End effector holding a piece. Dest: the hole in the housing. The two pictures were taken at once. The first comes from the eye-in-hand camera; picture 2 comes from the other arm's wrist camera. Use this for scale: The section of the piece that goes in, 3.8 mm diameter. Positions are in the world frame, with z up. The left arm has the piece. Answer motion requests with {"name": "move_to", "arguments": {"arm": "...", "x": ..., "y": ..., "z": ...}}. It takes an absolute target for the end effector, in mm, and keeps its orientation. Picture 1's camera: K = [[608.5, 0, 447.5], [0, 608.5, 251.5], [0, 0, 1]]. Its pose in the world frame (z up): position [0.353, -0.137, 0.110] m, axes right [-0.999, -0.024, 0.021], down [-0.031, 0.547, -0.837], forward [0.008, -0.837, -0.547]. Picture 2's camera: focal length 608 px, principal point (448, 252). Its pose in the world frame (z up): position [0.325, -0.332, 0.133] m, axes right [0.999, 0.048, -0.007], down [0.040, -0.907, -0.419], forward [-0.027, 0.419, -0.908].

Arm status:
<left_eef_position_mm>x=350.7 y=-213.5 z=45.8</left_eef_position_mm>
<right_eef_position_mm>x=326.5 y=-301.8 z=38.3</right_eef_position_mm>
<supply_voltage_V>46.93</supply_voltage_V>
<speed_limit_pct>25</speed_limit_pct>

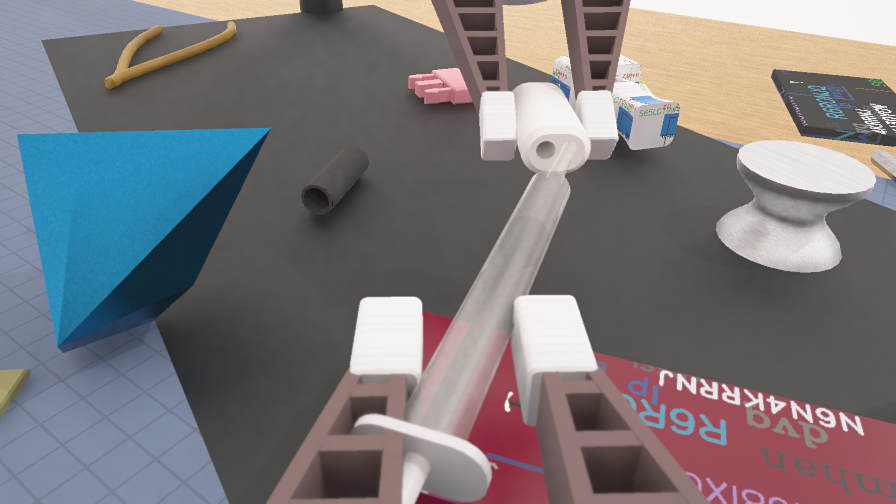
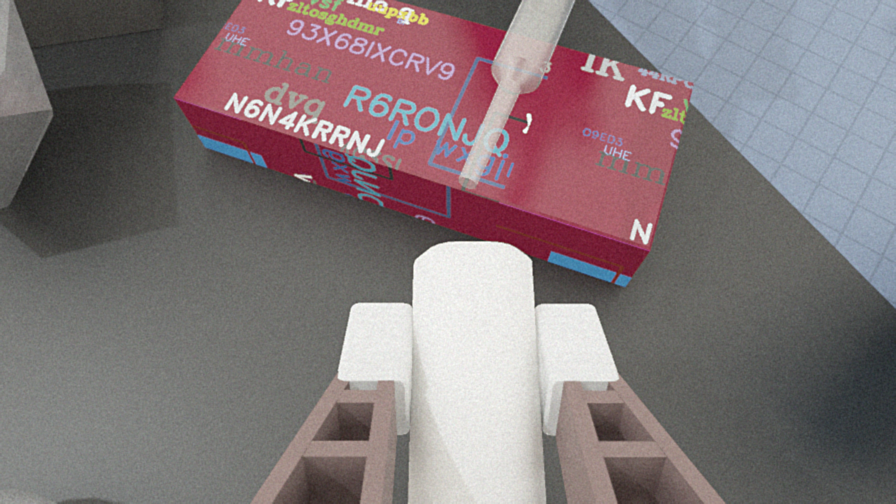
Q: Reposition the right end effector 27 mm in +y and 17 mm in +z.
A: {"name": "move_to", "arguments": {"arm": "right", "x": 326.5, "y": -274.8, "z": 55.3}}
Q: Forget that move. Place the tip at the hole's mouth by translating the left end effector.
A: {"name": "move_to", "arguments": {"arm": "left", "x": 355.1, "y": -223.4, "z": 40.3}}
